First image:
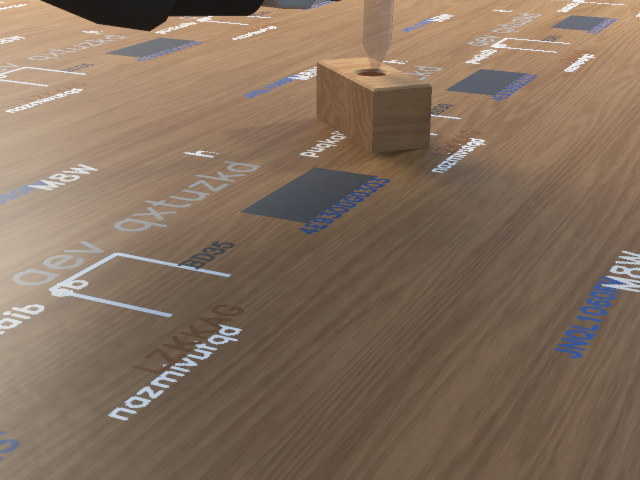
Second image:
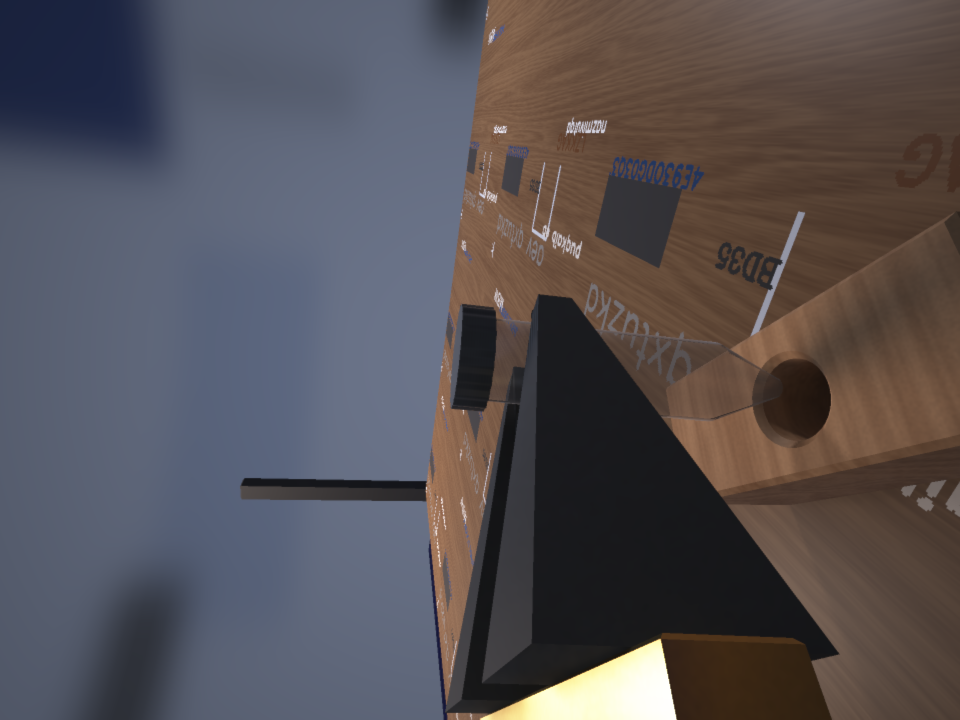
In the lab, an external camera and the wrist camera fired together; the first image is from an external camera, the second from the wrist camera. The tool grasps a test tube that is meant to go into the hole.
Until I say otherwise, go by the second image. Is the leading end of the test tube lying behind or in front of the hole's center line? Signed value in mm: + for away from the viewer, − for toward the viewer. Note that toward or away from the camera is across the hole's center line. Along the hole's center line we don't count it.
1.8
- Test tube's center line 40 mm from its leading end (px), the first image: (379, 1)
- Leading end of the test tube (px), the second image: (775, 388)
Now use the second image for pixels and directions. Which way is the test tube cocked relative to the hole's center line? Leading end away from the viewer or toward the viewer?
Toward
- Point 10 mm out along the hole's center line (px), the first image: (372, 56)
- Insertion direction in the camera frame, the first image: [-0.01, 0.94, 0.35]
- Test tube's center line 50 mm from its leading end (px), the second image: (566, 367)
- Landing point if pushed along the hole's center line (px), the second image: (782, 388)
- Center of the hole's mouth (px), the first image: (371, 72)
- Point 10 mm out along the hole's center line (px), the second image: (750, 396)
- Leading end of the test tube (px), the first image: (375, 69)
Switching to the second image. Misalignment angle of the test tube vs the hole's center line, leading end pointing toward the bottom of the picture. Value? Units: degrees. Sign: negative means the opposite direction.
2
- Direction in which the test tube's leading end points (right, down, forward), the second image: [0.99, 0.10, 0.11]
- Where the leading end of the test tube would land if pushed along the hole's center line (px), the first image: (375, 71)
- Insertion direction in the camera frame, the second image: [0.98, 0.07, 0.21]
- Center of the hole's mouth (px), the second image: (788, 399)
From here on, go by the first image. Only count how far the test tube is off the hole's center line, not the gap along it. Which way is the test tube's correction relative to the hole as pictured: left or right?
Left
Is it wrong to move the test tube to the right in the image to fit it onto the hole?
Yes
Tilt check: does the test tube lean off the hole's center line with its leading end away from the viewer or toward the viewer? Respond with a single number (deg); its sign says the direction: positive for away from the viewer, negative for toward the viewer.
-5
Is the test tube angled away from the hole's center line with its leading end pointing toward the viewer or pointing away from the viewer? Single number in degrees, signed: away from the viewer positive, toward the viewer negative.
-5
